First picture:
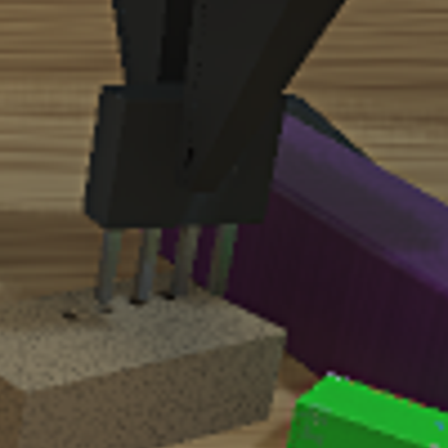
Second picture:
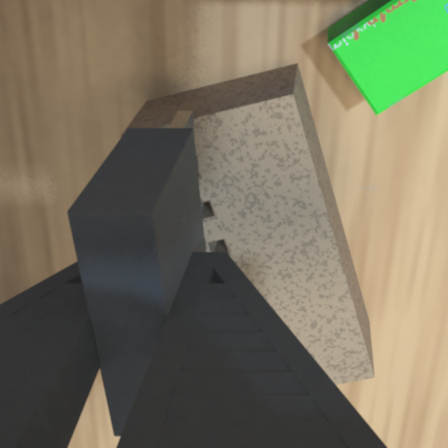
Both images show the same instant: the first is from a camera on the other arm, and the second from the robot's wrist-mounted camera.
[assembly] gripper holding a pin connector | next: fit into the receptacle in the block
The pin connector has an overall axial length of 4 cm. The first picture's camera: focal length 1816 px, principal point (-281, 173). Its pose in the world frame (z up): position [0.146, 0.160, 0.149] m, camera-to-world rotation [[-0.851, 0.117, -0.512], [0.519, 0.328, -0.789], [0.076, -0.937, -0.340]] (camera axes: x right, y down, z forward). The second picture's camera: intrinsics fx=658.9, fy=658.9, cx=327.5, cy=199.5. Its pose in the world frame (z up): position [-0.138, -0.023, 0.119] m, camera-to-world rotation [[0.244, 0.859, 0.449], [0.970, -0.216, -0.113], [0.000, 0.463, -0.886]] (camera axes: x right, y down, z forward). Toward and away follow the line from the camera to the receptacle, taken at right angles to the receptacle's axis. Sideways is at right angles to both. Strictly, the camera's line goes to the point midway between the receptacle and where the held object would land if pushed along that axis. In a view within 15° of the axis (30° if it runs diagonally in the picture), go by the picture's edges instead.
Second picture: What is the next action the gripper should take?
Turn the pin connector 14.1° counterclockwise, as seen from its rear end. Move the pin connector 0.55 cm right and 0.79 cm away from the camera. Then guide it straight in.
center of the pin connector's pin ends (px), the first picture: (159, 296)
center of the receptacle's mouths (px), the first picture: (120, 304)
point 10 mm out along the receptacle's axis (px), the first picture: (128, 254)
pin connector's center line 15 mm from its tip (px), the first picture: (172, 221)
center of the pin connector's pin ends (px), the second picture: (193, 183)
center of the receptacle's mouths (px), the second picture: (210, 230)
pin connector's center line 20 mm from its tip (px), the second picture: (168, 245)
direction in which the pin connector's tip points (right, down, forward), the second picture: [0.00, -0.46, 0.89]
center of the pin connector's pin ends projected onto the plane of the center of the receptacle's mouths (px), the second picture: (193, 183)
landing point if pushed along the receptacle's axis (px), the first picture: (159, 297)

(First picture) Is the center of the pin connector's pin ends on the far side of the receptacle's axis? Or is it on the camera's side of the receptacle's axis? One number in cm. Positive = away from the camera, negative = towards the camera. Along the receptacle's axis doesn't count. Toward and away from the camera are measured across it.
+0.70

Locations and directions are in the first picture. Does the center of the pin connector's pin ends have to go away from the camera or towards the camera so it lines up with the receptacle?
towards
